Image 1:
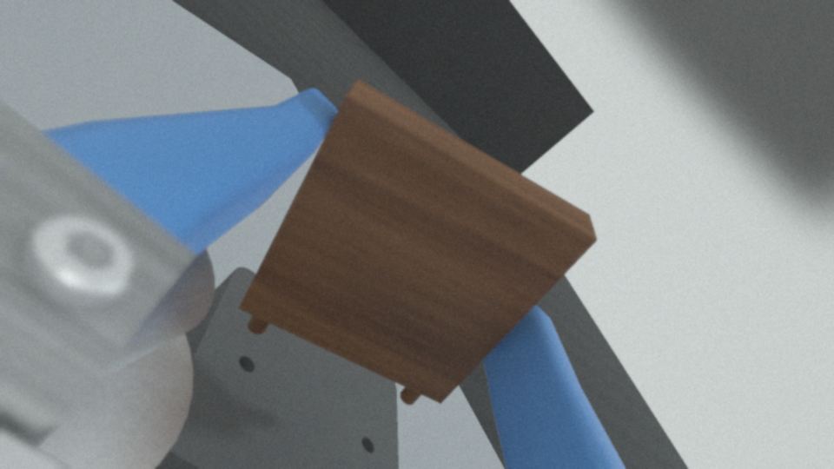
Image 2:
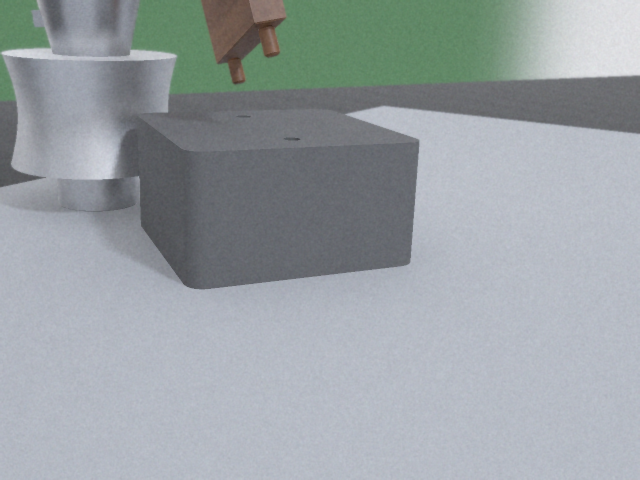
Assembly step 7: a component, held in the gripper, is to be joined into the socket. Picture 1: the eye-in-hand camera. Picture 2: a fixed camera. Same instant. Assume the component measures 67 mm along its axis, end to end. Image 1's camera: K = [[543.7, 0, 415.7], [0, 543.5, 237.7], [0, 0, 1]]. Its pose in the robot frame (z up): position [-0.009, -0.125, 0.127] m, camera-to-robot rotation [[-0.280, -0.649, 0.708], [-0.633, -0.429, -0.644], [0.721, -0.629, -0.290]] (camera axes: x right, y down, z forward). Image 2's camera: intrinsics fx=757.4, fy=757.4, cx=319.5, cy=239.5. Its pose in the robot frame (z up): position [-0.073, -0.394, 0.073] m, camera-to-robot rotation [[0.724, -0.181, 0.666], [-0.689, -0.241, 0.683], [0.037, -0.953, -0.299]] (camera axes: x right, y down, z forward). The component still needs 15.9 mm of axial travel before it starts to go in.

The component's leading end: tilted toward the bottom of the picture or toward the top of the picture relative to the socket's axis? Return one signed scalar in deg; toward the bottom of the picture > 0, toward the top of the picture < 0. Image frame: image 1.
10

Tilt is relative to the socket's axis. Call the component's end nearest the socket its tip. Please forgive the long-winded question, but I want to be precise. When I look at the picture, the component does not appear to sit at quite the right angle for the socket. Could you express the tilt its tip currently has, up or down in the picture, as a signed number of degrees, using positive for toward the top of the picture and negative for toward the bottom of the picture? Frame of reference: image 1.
-10°
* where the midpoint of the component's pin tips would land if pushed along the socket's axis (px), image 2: (254, 123)
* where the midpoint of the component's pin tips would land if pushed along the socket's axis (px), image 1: (292, 398)
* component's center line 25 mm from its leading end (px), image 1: (378, 301)

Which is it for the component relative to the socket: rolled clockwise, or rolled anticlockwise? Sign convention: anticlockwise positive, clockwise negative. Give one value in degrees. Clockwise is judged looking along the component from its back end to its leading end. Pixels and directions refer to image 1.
-4

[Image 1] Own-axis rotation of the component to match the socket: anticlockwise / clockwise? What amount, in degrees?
4° anticlockwise

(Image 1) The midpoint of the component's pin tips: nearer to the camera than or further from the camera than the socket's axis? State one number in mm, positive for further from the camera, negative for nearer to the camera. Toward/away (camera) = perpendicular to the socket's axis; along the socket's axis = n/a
-4.3
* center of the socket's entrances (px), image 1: (310, 406)
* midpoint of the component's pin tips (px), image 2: (254, 71)
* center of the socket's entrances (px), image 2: (265, 126)
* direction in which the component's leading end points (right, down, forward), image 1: [-0.49, 0.70, 0.53]
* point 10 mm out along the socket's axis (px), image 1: (336, 385)
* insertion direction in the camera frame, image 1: [-0.72, 0.63, 0.29]

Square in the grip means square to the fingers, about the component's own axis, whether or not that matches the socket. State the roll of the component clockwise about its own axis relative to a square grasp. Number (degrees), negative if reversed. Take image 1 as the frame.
-2
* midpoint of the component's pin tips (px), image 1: (333, 364)

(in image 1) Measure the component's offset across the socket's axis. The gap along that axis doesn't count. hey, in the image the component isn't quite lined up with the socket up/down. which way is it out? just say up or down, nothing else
up

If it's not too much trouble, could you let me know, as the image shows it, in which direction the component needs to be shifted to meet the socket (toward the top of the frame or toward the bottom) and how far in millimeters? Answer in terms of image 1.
Toward the bottom of the frame, 4.7 mm

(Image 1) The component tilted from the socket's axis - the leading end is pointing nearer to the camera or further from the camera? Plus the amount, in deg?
17° further

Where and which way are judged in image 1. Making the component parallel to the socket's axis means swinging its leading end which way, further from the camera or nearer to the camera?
nearer
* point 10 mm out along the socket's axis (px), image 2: (266, 93)
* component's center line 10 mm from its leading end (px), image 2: (246, 37)

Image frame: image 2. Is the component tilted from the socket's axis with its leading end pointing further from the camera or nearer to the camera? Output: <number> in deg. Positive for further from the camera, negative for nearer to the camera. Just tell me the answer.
-13

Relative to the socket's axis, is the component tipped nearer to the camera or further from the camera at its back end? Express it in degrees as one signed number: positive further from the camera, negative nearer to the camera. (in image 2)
13
